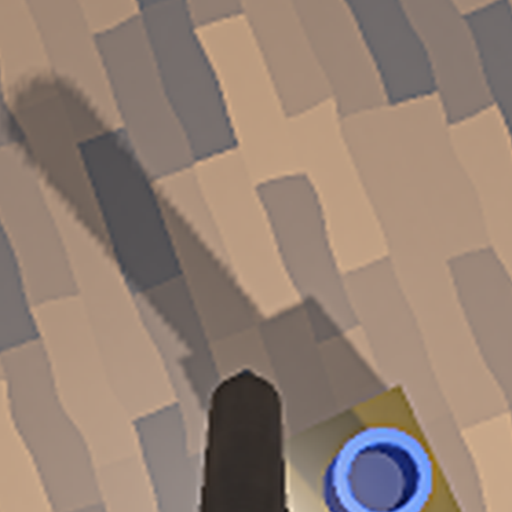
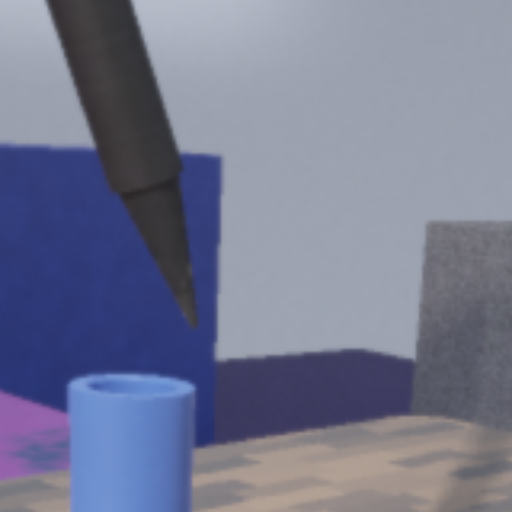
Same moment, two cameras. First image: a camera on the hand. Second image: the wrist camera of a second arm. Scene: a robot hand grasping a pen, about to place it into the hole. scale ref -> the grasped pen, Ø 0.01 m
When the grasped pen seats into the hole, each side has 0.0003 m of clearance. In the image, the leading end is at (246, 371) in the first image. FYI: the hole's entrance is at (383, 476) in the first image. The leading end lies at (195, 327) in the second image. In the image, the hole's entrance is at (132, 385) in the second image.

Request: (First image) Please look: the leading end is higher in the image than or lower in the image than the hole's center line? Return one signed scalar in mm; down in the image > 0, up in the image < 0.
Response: -15.7
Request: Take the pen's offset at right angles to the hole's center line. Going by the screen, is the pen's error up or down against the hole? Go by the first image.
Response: The error is up on the screen.
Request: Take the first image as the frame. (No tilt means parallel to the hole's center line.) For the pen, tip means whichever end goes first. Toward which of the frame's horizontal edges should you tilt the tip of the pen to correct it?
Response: Toward the bottom edge
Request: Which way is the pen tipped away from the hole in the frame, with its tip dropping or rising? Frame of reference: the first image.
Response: rising
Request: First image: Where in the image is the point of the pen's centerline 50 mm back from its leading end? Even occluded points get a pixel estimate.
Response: (244, 476)
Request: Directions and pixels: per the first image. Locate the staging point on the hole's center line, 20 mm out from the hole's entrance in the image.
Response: (393, 471)
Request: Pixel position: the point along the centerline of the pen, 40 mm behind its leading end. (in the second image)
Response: (94, 18)
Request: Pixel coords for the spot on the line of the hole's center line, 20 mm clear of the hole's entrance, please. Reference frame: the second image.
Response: (134, 210)
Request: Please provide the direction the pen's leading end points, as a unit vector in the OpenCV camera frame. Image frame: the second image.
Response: [0.28, 0.85, 0.46]
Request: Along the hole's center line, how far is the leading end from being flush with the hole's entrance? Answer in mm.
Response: 3.7 mm
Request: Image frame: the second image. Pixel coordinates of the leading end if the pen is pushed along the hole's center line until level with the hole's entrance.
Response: (194, 355)
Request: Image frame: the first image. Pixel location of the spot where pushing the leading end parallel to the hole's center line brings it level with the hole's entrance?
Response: (246, 374)
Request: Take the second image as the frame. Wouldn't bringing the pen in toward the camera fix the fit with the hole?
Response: Yes
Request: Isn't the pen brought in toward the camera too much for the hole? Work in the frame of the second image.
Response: No
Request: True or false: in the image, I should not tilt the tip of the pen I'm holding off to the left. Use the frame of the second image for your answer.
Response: False
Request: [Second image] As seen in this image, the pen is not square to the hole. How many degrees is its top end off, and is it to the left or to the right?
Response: 20 degrees, to the left
